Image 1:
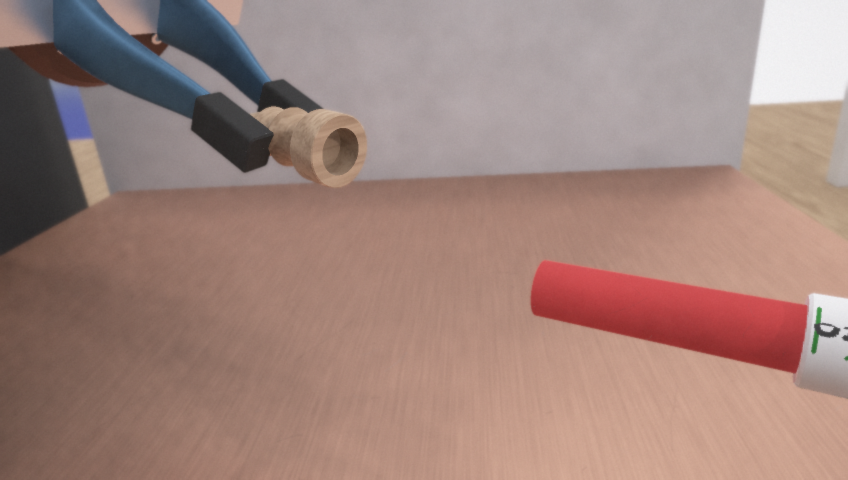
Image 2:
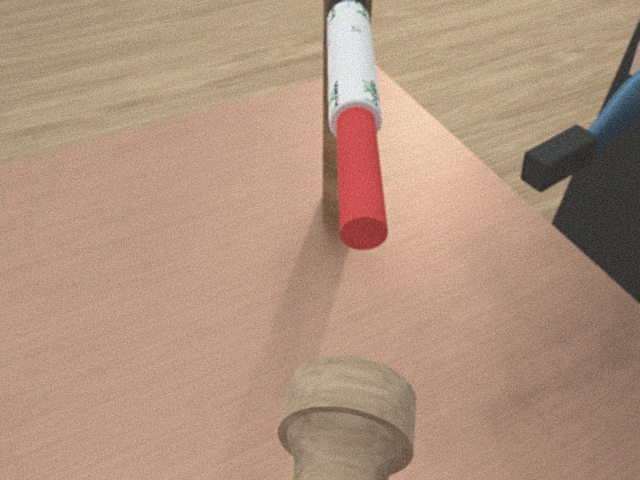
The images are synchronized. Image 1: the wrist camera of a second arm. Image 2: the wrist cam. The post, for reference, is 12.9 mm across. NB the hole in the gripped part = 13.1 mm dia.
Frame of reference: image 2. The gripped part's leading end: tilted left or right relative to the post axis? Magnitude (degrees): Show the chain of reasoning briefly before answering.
Leading end at (352, 393)
10 mm back along its center line: (343, 451)
If it were straight, that would be at (354, 455)
The difference has a component of 11.0 px left
At about 6.76 px/mm, that's 11.0 / 6.76 = 1.6 mm
Its back end leans asin(1.6 / 10) = 9° that way, so its leading end points right
=> 9° right

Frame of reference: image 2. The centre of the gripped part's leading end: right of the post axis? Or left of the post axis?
left

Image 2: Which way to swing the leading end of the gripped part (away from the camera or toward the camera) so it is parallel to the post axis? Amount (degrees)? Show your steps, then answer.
If it were straight, the gripped part would be seen about 63° from end-on
It's seen about 57° from end-on
Its back end leans 63 - 57 = 6° toward the camera, so its leading end points away from the camera
=> 6° toward

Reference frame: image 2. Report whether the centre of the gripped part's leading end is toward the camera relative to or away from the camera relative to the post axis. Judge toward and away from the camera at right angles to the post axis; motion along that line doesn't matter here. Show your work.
Image 2: leading end at (352, 393), post at (364, 234)
Image 1: leading end at (340, 151), post at (540, 287)
Let g be the gap along the axis, d the offset away from image 2's camera, and s the offset to the right in image 2
s ≈ -4.3 mm
In image 2 it looks 25.4 mm out along the axis: 0.73 g + 0.69 d + 0.01 s = 25.4
In image 1 it looks 59.0 mm out along the axis: 0.95 g - 0.12 d + 0.28 s = 59.0
Solving: g = 60.0 mm, d = -26.6 mm
=> toward
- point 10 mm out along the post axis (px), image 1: (500, 279)
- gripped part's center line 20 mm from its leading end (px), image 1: (295, 138)
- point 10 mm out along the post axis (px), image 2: (366, 262)
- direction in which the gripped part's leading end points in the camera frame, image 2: [0.17, -0.66, 0.73]
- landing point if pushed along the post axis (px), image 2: (342, 158)
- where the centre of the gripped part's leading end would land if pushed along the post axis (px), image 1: (553, 171)
